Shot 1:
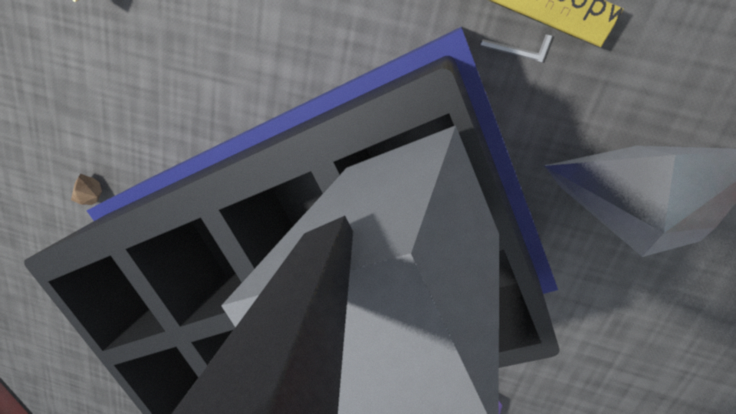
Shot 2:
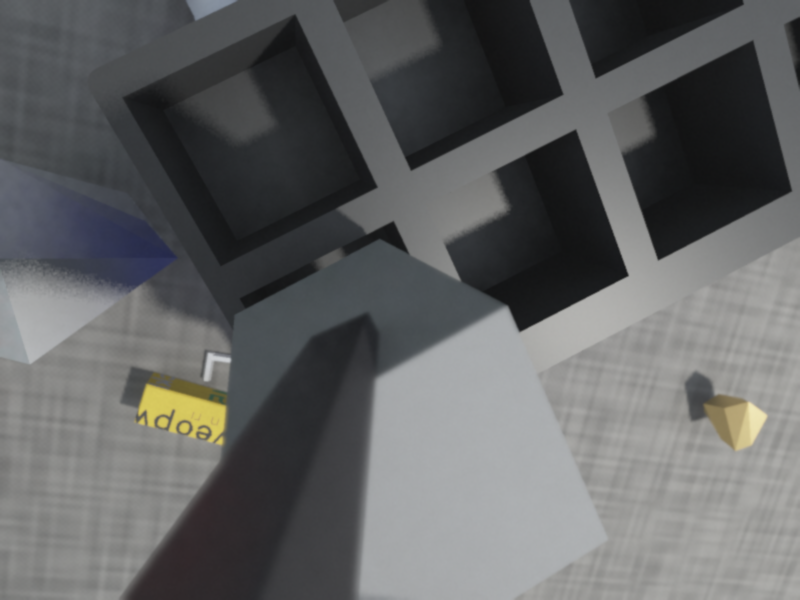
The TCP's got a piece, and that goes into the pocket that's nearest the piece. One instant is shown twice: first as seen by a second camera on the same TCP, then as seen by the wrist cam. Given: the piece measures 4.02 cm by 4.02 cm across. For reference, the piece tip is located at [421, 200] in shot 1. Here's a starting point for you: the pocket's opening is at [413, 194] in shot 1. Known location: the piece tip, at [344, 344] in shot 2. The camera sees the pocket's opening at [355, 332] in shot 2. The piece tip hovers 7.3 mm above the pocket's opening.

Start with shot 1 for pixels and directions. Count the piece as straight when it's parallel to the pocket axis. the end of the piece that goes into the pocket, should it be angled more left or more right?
left
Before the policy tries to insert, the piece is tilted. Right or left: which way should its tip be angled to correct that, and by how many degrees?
Left, 4 degrees
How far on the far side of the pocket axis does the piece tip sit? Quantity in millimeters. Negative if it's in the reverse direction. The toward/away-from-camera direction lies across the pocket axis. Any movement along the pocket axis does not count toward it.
-1.5
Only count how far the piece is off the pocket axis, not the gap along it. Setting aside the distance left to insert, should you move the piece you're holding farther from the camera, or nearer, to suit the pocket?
Farther
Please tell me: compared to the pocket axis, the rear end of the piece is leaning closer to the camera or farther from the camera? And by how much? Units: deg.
2 degrees farther
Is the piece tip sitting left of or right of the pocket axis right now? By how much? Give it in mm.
3.2 mm right
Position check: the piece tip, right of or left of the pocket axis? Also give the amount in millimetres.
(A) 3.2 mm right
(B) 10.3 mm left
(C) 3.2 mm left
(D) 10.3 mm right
A
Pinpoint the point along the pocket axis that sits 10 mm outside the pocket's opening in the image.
[410, 205]
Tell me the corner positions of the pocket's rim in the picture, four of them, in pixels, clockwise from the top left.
[332, 161], [449, 112], [495, 227], [383, 262]
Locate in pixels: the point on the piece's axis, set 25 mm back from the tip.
[408, 234]
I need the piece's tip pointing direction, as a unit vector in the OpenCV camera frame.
[0.26, -0.42, 0.87]
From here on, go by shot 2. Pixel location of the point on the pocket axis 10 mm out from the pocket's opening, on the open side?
[359, 343]
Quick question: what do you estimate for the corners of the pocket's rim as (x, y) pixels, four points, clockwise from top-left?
[239, 298], [393, 220], [461, 362], [319, 436]
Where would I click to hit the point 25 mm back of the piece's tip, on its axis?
[362, 375]
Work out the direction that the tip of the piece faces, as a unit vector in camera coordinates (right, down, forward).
[-0.24, -0.21, 0.95]
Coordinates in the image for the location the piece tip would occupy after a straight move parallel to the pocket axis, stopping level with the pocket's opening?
[342, 335]
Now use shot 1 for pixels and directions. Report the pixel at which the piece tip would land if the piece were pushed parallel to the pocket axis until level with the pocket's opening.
[423, 192]
